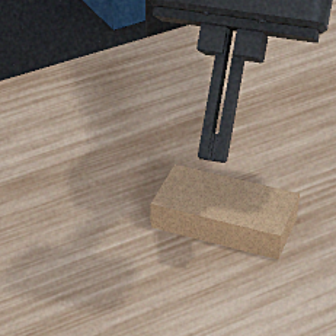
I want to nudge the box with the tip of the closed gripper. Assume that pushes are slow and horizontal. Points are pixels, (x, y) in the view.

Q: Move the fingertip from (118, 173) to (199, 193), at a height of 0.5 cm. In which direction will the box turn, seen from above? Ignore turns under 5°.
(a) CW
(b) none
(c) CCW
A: a
